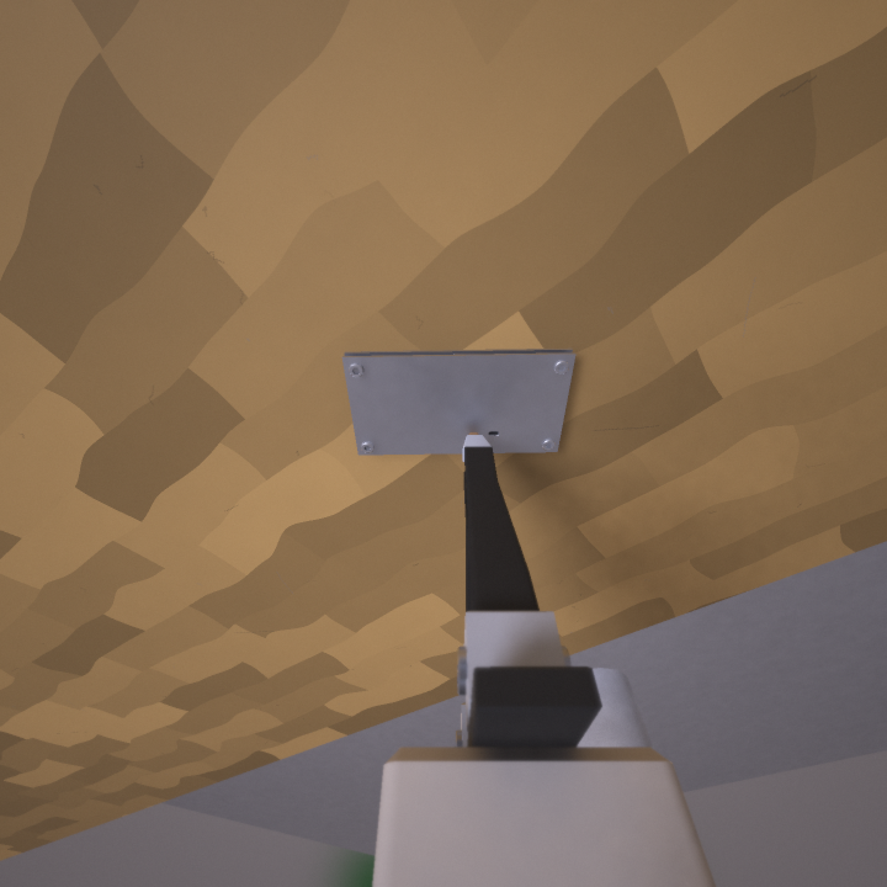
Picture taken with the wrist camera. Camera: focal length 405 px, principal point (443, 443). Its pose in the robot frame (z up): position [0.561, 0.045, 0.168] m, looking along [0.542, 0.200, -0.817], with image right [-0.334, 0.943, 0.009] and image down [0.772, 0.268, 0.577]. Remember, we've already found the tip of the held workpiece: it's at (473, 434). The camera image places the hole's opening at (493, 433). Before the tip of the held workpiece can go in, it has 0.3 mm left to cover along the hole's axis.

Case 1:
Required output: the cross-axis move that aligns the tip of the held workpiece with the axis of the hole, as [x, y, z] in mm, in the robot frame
[-3.3, 9.2, 0.0]

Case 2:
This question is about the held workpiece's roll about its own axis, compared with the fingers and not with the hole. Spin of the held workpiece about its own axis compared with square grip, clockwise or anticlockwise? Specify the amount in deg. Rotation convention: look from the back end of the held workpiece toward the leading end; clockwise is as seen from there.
Hard to tell from this view: somewhere between 5.0° clockwise and 31.0° anticlockwise. I'd look again from closer, or from another side.

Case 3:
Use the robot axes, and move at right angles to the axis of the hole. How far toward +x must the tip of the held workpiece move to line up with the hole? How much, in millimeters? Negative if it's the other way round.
-3

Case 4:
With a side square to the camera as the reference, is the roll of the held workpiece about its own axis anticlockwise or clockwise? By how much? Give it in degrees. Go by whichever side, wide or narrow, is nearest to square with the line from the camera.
Unclear from this view: somewhere between 18.0° clockwise and 18.0° anticlockwise. I'd look again from closer, or from another side.

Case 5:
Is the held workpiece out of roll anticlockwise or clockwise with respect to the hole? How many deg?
Can't tell exactly from this view: somewhere between 24.0° clockwise and 12.0° anticlockwise. I'd look again from closer, or from another side.

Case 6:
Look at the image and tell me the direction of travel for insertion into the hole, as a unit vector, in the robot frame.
[0.00, 0.00, -1.00]

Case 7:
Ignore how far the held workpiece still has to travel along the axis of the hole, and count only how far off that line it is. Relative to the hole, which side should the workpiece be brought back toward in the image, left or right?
Right
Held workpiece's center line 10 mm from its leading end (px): (475, 444)
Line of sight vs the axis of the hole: 34.6°
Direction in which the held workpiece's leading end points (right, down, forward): [-0.03, -0.50, 0.87]
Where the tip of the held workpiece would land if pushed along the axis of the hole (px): (473, 433)
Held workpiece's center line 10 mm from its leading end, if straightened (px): (475, 446)
